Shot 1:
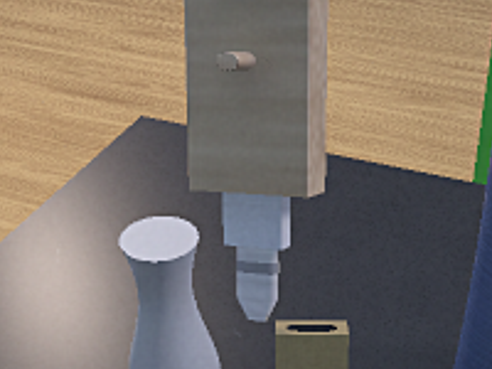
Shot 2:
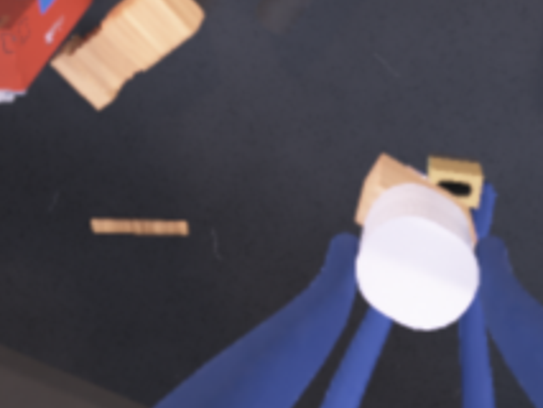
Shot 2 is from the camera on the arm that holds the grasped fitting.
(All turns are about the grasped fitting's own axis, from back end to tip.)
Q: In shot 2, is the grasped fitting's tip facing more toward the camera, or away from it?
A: Away

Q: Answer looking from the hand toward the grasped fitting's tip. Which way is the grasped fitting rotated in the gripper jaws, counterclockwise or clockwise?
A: Clockwise

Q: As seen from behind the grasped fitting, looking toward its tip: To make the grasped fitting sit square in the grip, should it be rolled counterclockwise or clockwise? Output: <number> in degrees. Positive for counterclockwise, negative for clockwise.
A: 31
